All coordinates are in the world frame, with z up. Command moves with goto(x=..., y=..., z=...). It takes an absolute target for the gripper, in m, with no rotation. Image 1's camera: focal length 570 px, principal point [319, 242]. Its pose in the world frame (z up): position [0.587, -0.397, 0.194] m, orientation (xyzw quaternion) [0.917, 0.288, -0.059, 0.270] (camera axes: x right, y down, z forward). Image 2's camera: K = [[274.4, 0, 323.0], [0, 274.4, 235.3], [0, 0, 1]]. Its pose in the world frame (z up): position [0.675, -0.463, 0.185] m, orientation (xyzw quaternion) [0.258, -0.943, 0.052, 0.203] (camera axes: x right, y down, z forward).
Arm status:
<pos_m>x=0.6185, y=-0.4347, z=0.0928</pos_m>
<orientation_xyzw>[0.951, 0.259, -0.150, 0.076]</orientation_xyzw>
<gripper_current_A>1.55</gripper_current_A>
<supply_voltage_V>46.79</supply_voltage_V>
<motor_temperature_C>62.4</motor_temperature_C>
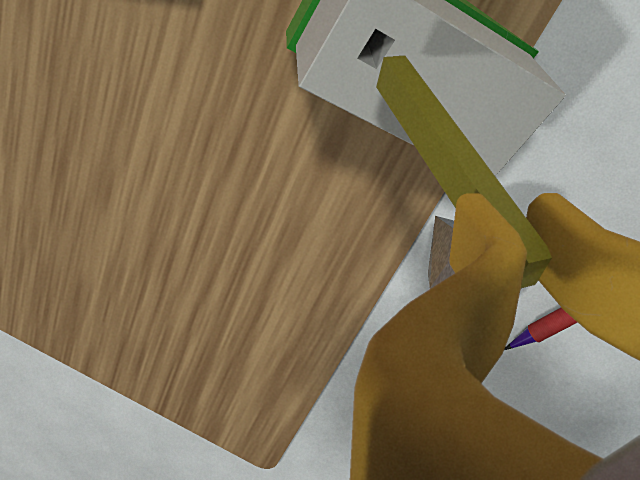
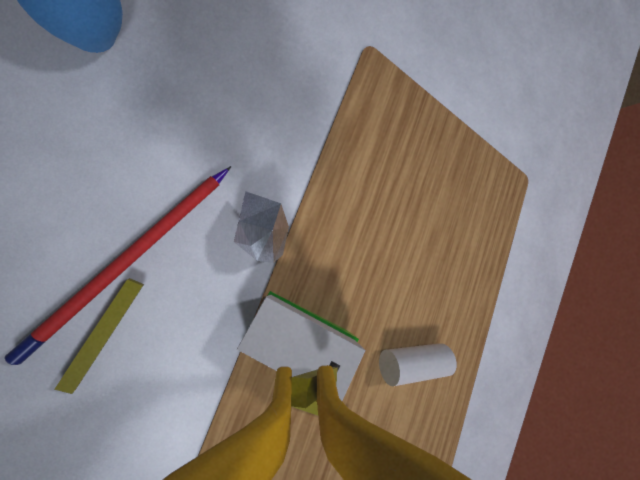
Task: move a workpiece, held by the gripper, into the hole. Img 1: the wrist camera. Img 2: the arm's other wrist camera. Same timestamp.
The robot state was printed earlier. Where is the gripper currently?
x=0.6185, y=-0.4347, z=0.0928
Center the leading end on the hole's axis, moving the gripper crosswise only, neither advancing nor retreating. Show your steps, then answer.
Now at x=0.6185, y=-0.4347, z=0.0928
Move by x=-0.0019, y=-0.0002, z=0.0007
x: 0.6185 - 0.0019 = 0.6166
y: -0.4347 - 0.0002 = -0.4349
z: 0.0928 + 0.0007 = 0.0935
Final answer: goto(x=0.6166, y=-0.4349, z=0.0935)
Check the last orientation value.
[0.951, 0.259, -0.150, 0.076]
